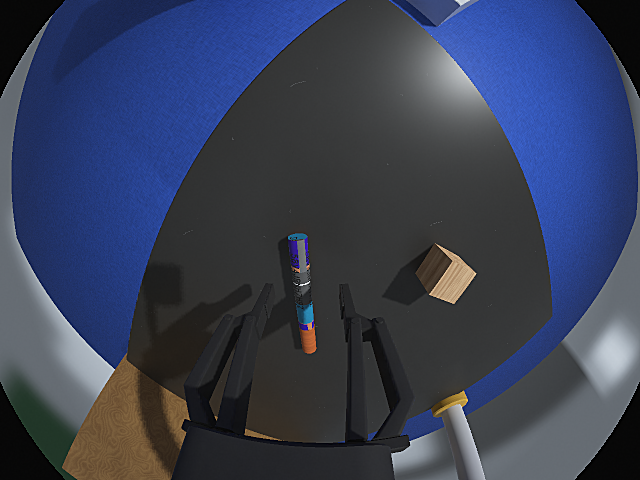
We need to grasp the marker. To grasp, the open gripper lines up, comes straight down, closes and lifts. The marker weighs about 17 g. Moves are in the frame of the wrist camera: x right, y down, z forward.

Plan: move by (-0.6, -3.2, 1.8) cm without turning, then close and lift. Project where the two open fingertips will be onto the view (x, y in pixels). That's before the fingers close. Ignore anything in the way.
(271, 249) and (330, 249)

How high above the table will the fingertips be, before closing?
0.5 cm

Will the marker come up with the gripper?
Yes.

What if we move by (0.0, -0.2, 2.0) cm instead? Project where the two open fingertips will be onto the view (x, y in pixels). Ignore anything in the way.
(279, 283) and (337, 283)

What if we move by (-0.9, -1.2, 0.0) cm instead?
(262, 274) and (327, 275)

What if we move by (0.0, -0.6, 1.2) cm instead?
(277, 280) and (337, 280)
